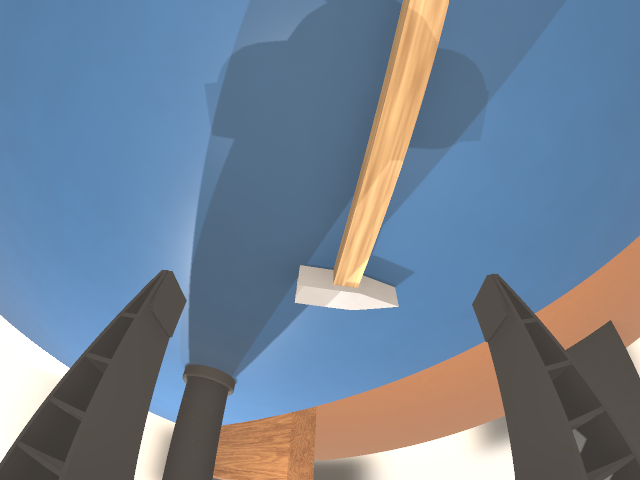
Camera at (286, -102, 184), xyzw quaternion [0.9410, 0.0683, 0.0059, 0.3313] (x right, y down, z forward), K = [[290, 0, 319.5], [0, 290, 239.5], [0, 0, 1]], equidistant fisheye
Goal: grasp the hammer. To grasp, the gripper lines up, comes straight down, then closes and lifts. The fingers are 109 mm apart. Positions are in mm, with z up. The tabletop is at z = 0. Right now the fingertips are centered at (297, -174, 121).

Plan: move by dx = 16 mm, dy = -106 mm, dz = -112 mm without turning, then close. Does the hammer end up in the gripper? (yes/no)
yes
